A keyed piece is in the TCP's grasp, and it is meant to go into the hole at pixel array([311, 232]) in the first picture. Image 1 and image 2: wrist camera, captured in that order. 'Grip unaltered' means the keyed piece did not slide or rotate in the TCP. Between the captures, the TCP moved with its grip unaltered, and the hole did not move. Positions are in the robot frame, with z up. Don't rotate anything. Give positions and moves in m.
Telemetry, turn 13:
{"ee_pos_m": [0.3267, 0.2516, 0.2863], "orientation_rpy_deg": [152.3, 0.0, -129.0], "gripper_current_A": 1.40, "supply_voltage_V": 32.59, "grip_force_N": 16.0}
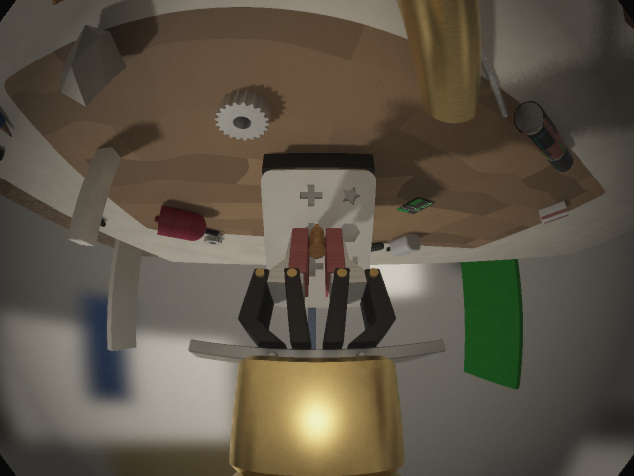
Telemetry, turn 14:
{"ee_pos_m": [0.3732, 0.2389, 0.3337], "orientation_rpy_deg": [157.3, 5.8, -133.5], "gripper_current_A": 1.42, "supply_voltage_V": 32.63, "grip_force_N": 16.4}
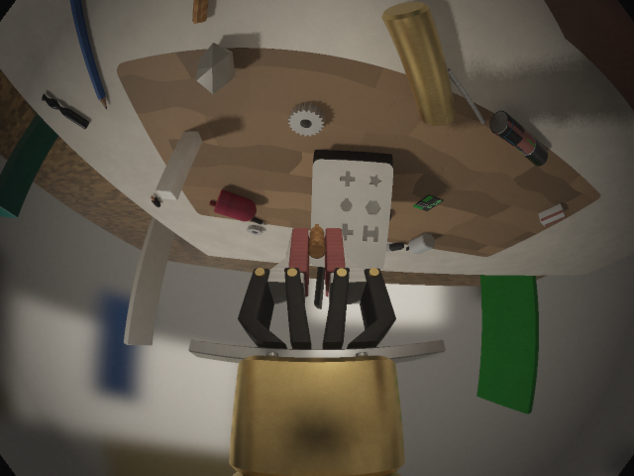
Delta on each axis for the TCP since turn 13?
[0.0465, -0.0127, 0.0474]
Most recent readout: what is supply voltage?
32.63 V
